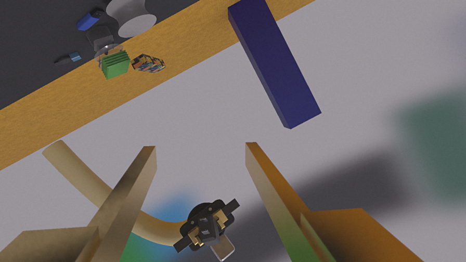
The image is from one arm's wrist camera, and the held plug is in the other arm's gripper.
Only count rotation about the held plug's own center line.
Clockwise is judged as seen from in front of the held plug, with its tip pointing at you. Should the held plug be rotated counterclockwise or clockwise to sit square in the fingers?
Counterclockwise

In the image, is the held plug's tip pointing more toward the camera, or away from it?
Toward

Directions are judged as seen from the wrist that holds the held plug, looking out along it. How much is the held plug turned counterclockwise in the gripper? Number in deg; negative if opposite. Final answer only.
+24.8

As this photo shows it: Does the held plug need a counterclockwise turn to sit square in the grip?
Yes
